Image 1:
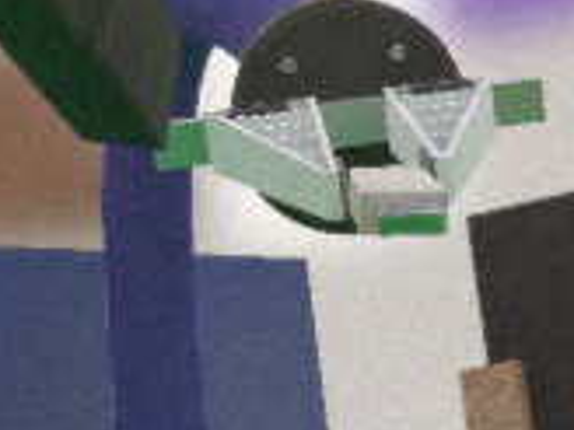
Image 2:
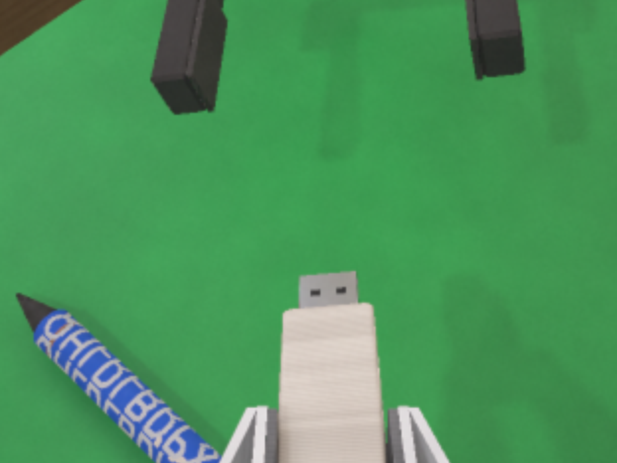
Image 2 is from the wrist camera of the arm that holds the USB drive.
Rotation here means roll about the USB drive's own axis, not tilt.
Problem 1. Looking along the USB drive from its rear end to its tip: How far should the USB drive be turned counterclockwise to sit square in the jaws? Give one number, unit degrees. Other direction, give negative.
-7
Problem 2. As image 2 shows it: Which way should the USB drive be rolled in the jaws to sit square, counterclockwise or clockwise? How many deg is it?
Clockwise, 7°
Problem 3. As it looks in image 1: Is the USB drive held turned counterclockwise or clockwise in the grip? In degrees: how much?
Clockwise, 7°
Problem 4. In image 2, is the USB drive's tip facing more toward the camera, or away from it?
Away
